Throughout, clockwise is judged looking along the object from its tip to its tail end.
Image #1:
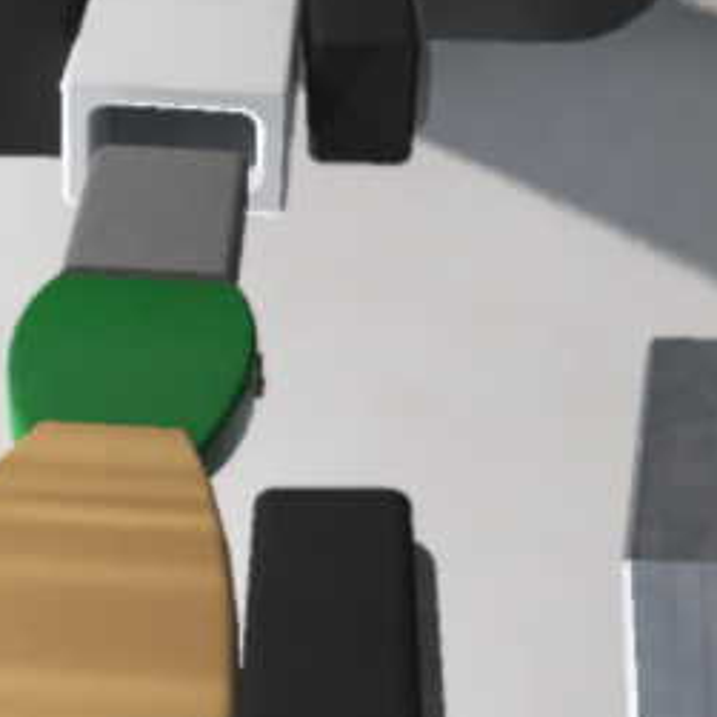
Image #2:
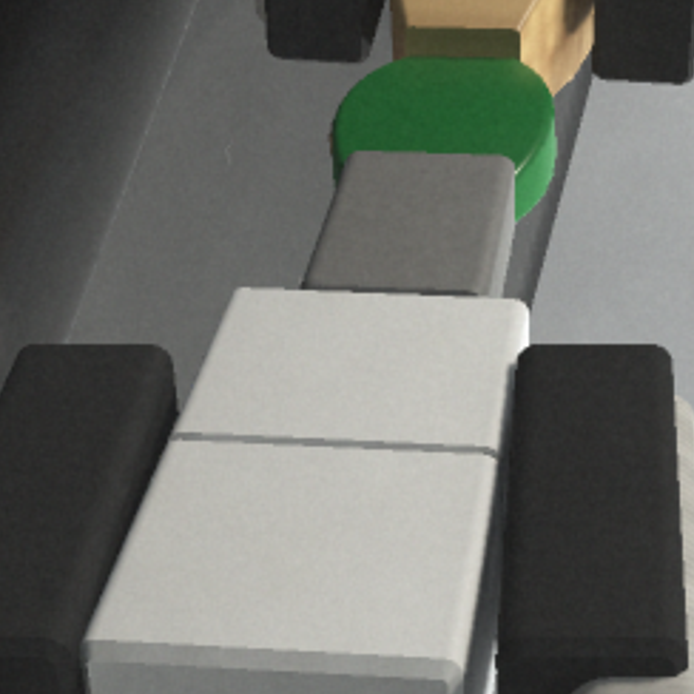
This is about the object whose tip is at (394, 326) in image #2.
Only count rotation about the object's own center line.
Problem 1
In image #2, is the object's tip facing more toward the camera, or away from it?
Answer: toward
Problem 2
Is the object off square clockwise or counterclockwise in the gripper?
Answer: counterclockwise
